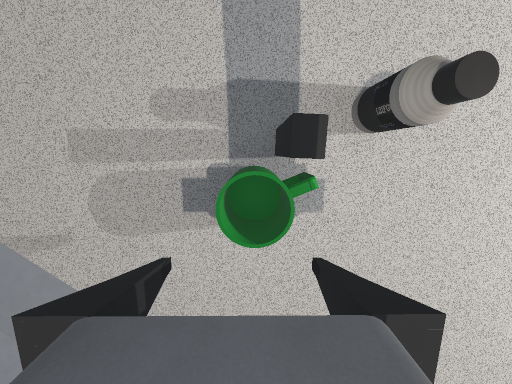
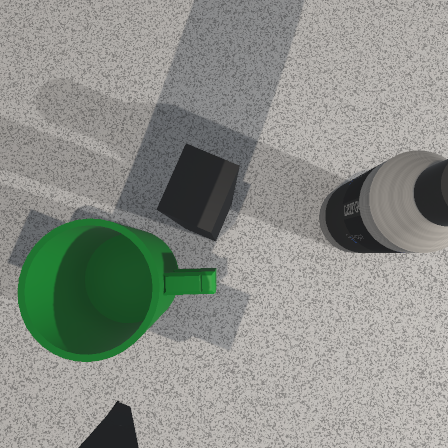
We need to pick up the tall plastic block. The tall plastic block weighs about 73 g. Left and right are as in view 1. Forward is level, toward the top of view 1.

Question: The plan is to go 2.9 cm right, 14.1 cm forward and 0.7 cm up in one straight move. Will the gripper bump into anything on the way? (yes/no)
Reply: no
